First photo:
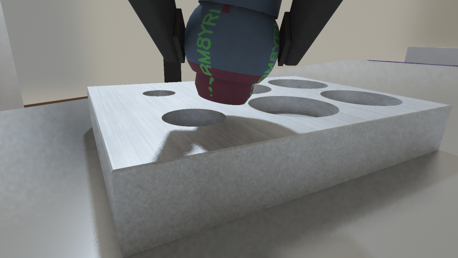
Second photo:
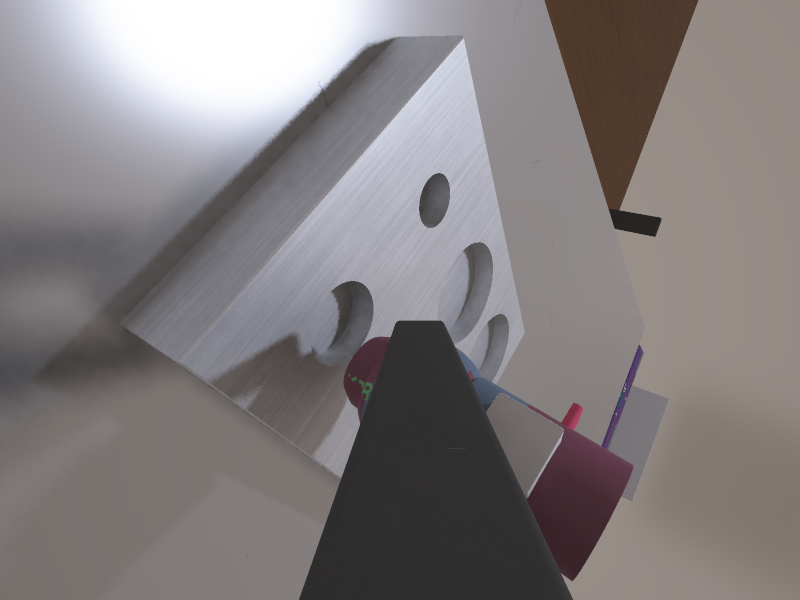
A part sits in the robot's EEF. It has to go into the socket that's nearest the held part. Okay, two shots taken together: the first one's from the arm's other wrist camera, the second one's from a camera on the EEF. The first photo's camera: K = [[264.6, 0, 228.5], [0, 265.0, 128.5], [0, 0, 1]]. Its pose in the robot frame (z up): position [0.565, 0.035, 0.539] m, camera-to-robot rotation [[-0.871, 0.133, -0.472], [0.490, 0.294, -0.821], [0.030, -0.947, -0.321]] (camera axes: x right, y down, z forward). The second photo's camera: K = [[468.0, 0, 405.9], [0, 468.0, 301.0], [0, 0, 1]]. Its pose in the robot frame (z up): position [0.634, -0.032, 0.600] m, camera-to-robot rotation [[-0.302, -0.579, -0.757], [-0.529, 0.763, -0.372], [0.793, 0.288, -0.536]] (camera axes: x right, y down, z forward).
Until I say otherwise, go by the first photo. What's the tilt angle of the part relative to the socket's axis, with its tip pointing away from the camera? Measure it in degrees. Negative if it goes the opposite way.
1.0

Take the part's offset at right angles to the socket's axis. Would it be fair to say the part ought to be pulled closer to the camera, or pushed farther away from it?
pushed

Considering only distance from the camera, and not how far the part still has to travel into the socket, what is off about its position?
It is too close to the camera

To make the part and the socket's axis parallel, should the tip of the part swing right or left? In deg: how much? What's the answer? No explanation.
9.1 degrees right
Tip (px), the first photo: [221, 97]
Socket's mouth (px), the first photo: [194, 116]
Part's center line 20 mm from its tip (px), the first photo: [230, 51]
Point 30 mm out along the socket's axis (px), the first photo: [193, 46]
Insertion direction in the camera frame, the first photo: [-0.03, 0.95, 0.32]
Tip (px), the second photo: [366, 365]
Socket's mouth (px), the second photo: [344, 324]
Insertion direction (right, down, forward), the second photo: [-0.79, -0.29, 0.54]
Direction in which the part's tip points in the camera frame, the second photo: [-0.78, -0.43, 0.46]
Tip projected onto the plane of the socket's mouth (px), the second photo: [346, 355]
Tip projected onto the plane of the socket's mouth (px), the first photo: [221, 117]
